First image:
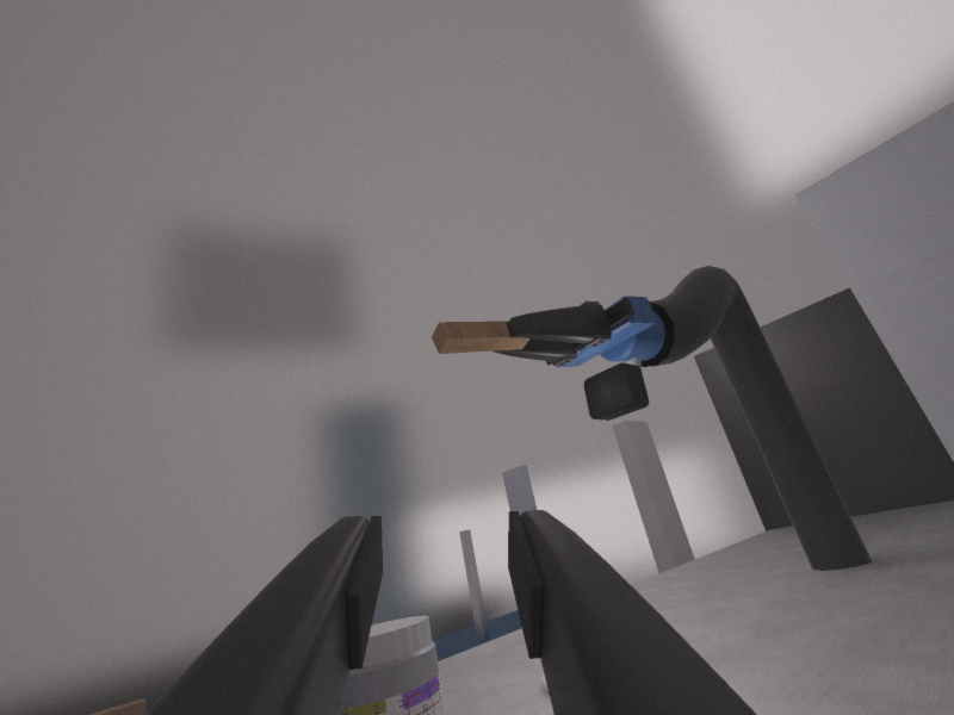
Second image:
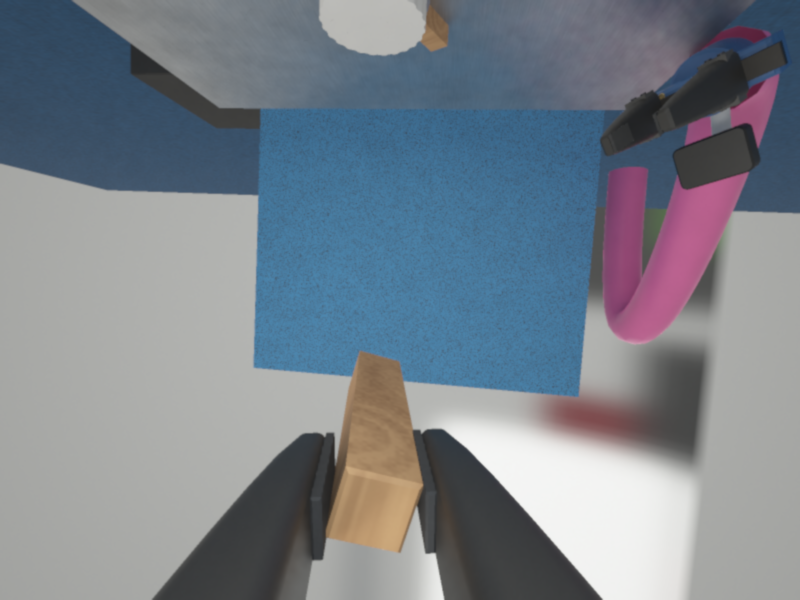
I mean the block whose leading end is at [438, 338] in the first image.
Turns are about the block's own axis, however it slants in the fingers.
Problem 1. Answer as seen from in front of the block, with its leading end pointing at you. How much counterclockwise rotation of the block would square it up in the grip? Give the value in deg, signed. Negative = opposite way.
-17
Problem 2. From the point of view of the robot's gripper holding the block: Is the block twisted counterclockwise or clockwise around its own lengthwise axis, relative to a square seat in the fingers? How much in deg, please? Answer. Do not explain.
Clockwise, 17 deg
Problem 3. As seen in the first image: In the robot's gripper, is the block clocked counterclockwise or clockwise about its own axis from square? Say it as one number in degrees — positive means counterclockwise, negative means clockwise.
17
